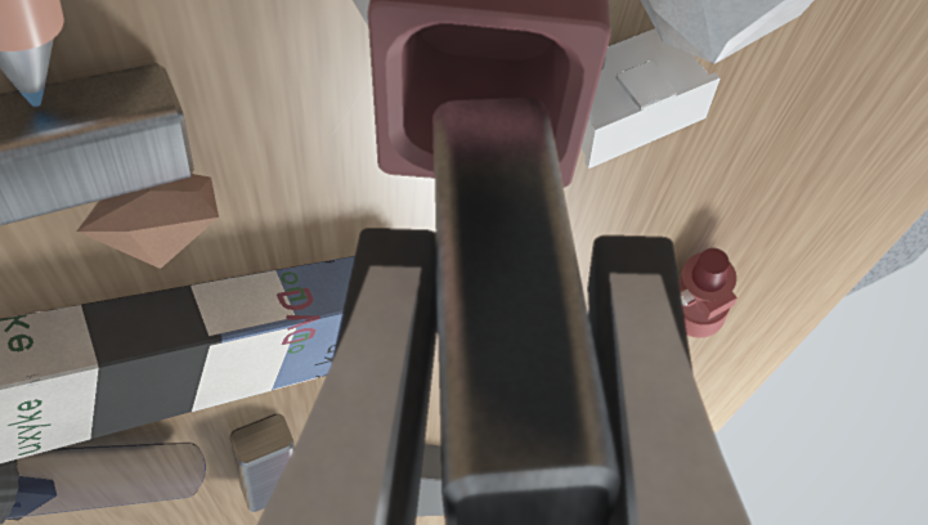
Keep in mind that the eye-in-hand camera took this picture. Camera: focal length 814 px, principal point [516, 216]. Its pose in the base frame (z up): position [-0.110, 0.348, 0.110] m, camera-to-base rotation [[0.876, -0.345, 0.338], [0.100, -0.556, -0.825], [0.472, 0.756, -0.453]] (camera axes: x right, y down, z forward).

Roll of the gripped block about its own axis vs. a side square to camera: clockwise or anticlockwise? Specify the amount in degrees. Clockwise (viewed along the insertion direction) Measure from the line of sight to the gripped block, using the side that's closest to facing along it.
Clockwise, 4 deg
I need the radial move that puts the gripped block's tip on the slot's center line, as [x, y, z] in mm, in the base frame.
[-1.4, 2.0, -0.8]
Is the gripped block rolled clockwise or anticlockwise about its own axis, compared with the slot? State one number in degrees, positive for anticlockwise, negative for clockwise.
5
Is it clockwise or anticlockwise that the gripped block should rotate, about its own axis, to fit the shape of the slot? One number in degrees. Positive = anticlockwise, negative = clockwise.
-5
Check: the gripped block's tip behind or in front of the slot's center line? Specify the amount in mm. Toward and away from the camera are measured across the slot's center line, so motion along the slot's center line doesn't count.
Behind, 2.1 mm
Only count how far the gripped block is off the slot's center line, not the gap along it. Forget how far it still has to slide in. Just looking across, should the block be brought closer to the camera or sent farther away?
closer
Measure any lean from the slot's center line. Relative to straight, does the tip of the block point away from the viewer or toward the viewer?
away
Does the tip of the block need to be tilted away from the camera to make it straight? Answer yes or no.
no
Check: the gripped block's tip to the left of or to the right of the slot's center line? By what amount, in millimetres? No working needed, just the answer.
Right, 1.5 mm
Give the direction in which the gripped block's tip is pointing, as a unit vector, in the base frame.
[0.40, -0.21, -0.89]
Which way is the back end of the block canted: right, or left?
It's canted right.
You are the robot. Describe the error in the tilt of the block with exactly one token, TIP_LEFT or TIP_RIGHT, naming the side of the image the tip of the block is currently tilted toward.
TIP_LEFT
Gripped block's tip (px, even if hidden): [491, 154]
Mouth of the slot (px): [481, 109]
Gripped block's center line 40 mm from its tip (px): [521, 446]
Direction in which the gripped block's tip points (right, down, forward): [-0.09, -0.69, 0.71]
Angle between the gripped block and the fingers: 6 deg
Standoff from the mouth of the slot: 5.3 mm
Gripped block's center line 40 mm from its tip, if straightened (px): [471, 483]
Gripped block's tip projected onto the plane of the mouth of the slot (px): [493, 121]
